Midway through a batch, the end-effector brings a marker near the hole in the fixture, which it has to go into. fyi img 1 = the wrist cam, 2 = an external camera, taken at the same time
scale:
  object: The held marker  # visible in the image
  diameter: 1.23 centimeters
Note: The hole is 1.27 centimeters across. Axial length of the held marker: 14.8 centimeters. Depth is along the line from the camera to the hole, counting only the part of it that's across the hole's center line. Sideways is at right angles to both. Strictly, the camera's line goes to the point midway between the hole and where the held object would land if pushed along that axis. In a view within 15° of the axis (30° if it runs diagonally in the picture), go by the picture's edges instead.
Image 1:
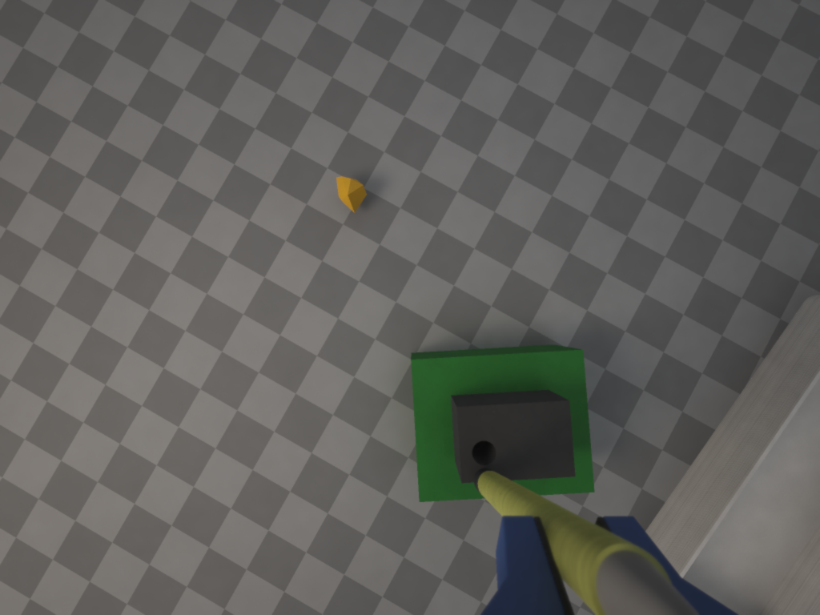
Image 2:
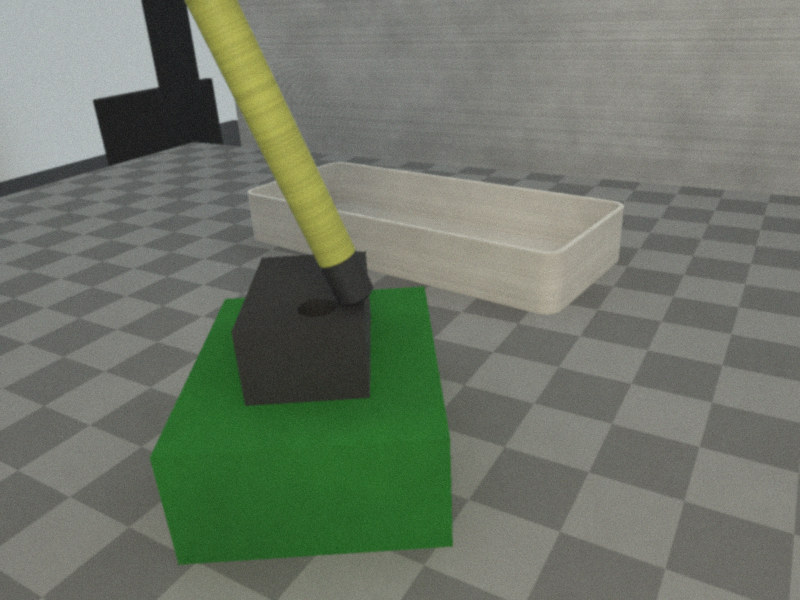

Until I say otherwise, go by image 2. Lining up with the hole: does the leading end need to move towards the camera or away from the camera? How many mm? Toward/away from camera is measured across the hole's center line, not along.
away, 2 mm
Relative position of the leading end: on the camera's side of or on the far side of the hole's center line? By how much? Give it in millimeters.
camera's side, 2 mm
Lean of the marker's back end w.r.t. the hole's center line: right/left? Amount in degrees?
left, 19.2°
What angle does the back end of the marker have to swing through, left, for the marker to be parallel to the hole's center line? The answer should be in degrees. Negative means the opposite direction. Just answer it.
-19.2
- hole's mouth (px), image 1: (484, 452)
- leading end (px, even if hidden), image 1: (485, 481)
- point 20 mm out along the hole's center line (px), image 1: (493, 470)
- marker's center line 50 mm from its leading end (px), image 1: (508, 498)
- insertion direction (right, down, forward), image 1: [0.01, 0.04, 1.00]
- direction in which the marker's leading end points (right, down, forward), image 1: [0.04, 0.36, 0.93]
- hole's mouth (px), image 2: (317, 307)
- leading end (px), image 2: (356, 296)
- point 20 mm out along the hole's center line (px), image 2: (310, 248)
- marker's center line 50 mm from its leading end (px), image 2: (284, 150)
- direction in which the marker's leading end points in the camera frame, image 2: [0.38, 0.82, 0.42]
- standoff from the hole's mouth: 3 mm
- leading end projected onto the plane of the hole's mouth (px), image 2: (357, 306)
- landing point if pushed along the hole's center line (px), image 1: (484, 477)
